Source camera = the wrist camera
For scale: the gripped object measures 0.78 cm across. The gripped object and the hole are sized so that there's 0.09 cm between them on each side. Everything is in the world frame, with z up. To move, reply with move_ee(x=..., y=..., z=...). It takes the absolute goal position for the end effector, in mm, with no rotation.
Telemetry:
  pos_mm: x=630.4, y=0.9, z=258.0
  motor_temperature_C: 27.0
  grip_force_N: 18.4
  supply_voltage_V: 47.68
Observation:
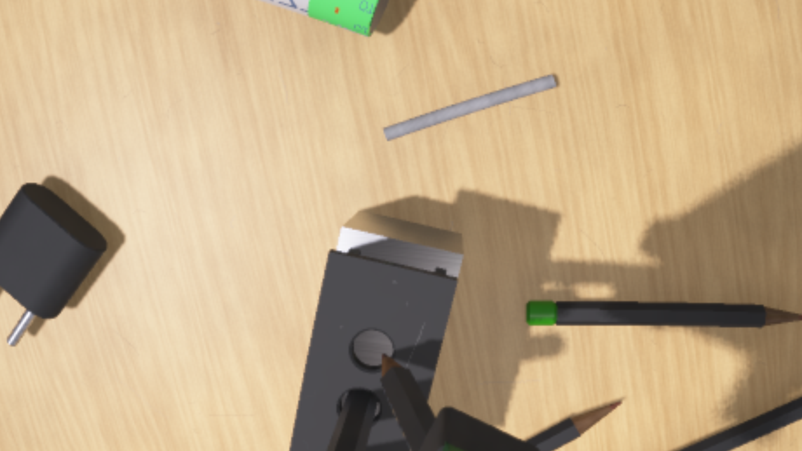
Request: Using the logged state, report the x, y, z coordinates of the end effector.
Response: x=630.4, y=0.9, z=258.0
